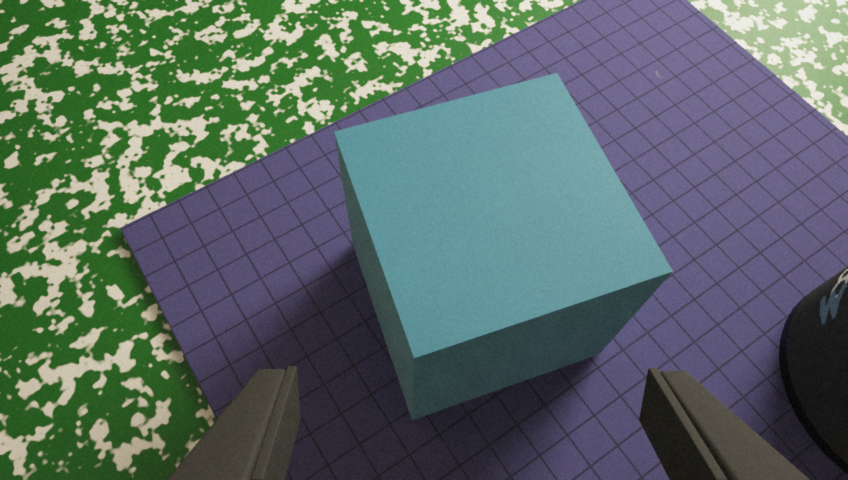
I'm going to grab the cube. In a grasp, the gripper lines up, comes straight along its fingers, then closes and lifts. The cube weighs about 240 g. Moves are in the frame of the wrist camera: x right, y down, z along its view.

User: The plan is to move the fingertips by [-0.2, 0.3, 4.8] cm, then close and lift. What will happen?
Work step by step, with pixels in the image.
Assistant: Open fingertips: [327, 360] and [572, 362]
Their height above the table: 3.5 cm
Way in: clear.
The fingers overlap it by 1.5 cm from their tips.
They meet a corner or a slope.
That's too steep for friction to hold.
Answer: It slips out as the fingers close.
